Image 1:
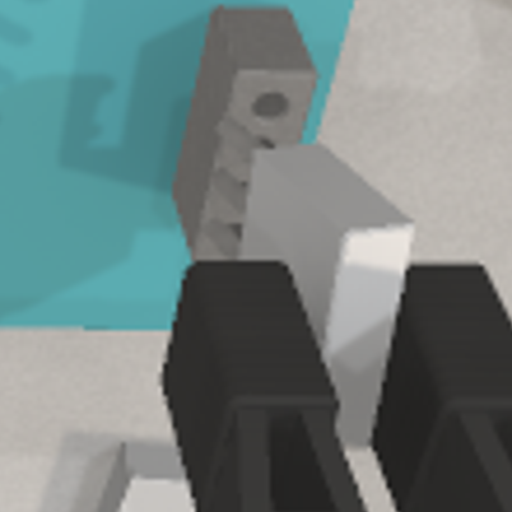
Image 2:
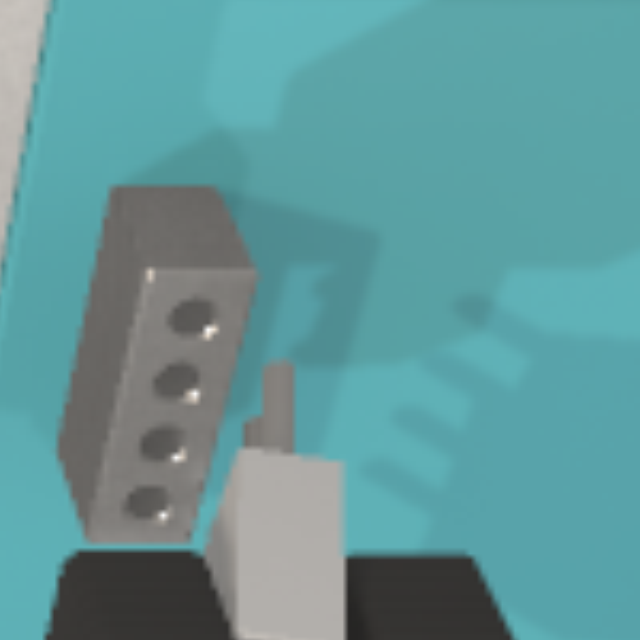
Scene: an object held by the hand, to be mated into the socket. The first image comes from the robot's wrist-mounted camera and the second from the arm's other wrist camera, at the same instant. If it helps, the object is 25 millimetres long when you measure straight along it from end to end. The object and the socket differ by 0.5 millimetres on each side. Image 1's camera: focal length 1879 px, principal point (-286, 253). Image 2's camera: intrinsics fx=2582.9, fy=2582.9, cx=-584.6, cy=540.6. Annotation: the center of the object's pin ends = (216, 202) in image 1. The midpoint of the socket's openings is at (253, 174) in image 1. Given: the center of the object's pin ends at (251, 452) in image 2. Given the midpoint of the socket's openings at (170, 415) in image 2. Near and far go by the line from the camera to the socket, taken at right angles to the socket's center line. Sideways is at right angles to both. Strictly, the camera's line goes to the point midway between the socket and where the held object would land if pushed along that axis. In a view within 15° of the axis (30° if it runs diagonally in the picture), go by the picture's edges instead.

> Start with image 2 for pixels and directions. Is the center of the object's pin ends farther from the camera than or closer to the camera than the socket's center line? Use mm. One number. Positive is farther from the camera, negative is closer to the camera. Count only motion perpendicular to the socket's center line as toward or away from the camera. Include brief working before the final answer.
Image 2: leading end at (251, 452), socket at (170, 415)
Image 1: leading end at (216, 202), socket at (253, 174)
Let g be the gap along the axis, d the offset away from image 2's camera, and s the offset to the right in image 2
s ≈ 3.8 mm
In image 2 it looks 4.2 mm out along the axis: 0.62 g + 0.79 d - 0.01 s = 4.2
In image 1 it looks 1.4 mm out along the axis: 0.65 g - 0.76 d + 0.04 s = 1.4
Solving: g = 4.3 mm, d = 2.0 mm
Answer: +2.0
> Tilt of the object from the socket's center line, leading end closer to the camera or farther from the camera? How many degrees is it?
3 degrees closer
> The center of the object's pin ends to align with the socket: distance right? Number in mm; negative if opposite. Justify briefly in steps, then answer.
Leading end at (251, 452), socket at (170, 415)
Gap along the axis ≈ 4.3 mm
Pushed straight in, it lands at (234, 415)
Its miss has a component of 59.1 px right
Scale that way ≈ 15.48 px/mm
Offset = 59.1 / 15.48 = 3.8 mm
Answer: -3.8
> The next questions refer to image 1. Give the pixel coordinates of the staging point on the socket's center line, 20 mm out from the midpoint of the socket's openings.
(305, 318)
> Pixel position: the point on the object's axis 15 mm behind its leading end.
(296, 283)
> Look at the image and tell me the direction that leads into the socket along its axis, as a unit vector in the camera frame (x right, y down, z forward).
[0.00, -0.64, 0.76]
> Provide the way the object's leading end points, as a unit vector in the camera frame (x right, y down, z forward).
[-0.22, -0.48, 0.85]
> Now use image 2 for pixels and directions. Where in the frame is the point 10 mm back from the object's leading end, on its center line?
(248, 564)
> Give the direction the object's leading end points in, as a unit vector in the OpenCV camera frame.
[0.22, -0.73, 0.64]
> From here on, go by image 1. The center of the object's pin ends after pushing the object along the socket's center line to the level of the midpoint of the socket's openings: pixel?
(207, 174)
